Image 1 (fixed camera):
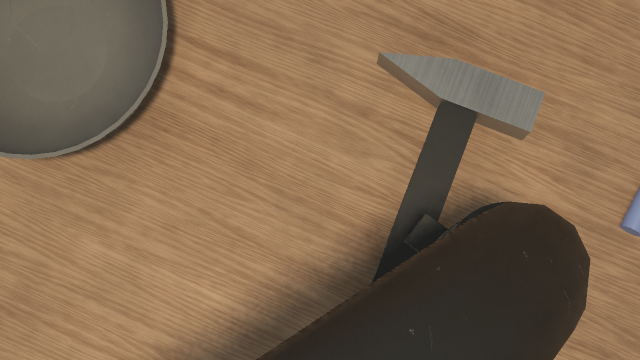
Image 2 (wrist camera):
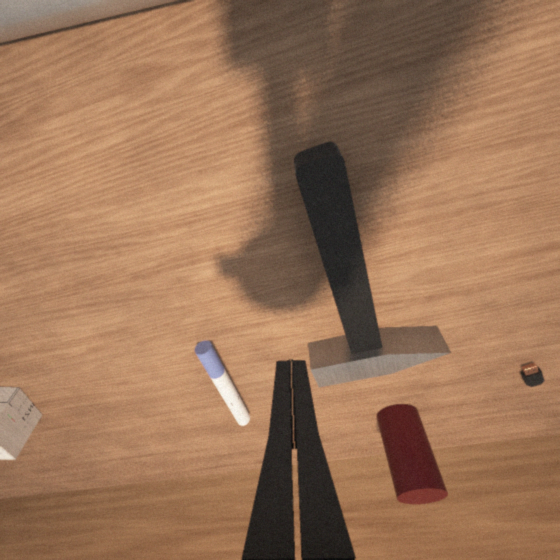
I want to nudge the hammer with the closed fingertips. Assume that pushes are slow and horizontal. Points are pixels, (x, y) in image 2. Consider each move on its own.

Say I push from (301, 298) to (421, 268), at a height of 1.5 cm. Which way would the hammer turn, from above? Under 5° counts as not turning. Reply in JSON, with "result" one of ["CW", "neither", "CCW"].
{"result": "CW"}

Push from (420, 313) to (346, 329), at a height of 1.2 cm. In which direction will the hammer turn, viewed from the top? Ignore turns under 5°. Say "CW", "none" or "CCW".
CCW

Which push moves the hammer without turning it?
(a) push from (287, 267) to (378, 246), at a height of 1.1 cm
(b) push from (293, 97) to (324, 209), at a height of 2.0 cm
(b)

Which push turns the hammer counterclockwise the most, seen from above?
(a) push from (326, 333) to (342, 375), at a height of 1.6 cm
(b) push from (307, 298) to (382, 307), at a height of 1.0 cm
(a)
